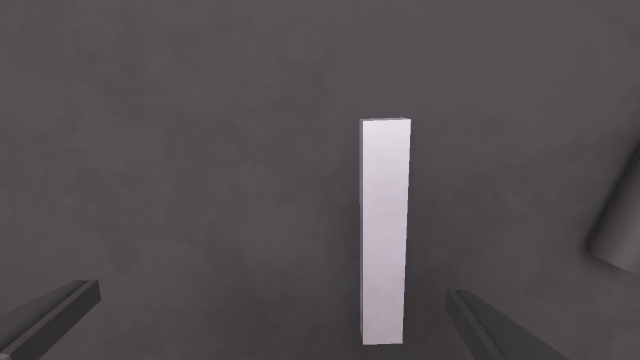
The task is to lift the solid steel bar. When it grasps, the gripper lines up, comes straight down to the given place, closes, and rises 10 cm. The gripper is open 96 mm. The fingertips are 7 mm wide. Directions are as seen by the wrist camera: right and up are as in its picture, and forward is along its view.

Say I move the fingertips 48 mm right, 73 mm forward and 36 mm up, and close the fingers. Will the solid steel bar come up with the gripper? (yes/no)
yes

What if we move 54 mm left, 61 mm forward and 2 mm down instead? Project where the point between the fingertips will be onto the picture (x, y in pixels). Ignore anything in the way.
[179, 252]

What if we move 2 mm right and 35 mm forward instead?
[292, 262]

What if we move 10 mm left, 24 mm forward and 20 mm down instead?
[256, 325]

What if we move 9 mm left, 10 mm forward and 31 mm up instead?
[250, 181]

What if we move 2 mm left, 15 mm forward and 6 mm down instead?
[274, 295]

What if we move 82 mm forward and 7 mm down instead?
[296, 252]

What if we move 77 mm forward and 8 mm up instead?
[295, 226]
